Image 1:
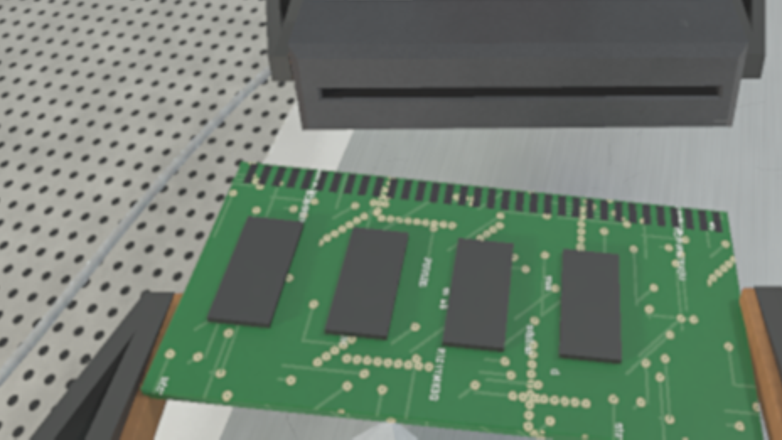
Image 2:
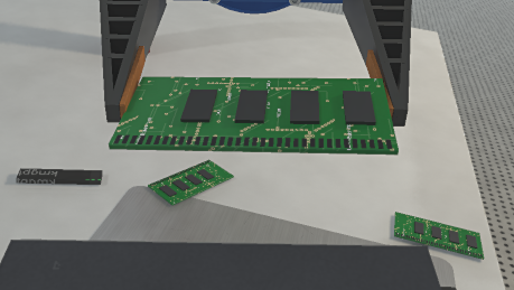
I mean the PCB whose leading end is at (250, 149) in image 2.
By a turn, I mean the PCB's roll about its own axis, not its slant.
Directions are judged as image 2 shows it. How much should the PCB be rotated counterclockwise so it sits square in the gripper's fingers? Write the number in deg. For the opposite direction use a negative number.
-3

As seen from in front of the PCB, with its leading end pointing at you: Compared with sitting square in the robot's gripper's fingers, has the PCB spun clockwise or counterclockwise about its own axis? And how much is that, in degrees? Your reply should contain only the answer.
3° counterclockwise

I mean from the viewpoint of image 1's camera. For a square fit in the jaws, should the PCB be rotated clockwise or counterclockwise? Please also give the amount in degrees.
3° counterclockwise

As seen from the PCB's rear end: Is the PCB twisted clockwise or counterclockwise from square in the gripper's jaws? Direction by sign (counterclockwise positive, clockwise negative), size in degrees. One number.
-3
